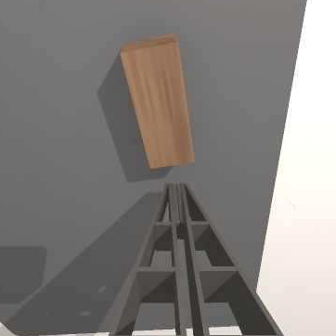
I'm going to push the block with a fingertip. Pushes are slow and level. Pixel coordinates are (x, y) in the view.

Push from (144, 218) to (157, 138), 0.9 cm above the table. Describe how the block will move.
It slides along with almost no turn.
